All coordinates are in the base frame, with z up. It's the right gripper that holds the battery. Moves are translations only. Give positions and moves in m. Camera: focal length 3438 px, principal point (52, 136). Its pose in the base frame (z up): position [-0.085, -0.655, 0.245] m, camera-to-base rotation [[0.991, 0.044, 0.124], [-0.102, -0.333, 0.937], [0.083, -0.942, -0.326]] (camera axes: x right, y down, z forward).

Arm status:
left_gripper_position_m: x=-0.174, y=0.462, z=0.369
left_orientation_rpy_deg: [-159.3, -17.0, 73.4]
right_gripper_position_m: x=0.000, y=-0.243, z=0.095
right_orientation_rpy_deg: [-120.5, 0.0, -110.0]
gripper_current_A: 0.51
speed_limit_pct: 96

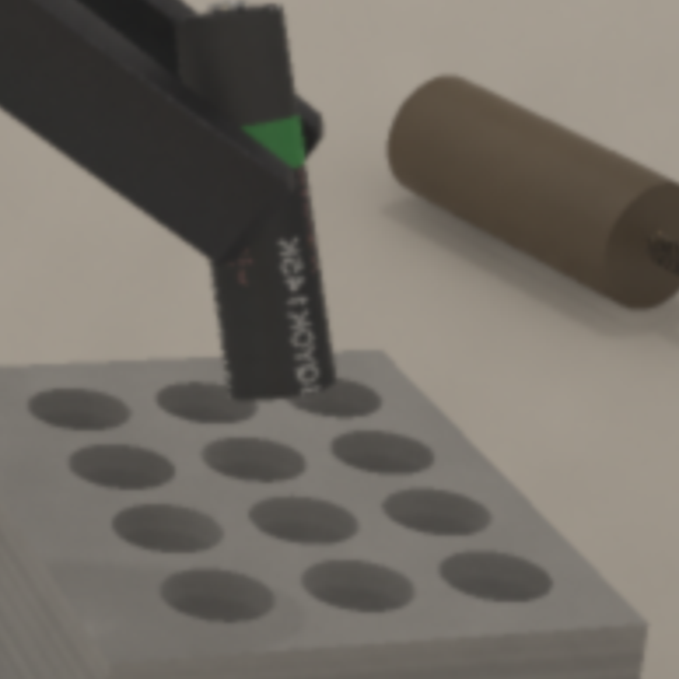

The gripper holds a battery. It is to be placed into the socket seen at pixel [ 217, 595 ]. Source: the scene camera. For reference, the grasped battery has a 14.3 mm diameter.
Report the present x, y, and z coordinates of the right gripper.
x=0.000, y=-0.243, z=0.095

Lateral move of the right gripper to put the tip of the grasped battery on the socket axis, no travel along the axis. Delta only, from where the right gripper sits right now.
x=-0.008, y=-0.010, z=0.000

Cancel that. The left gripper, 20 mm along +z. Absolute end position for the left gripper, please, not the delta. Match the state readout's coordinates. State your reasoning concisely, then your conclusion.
Now at x=-0.174, y=0.462, z=0.369
Move by x=0.000, y=0.000, z=0.020
x: -0.174 + 0.000 = -0.174
y: 0.462 + 0.000 = 0.462
z: 0.369 + 0.020 = 0.389
So: x=-0.174, y=0.462, z=0.389
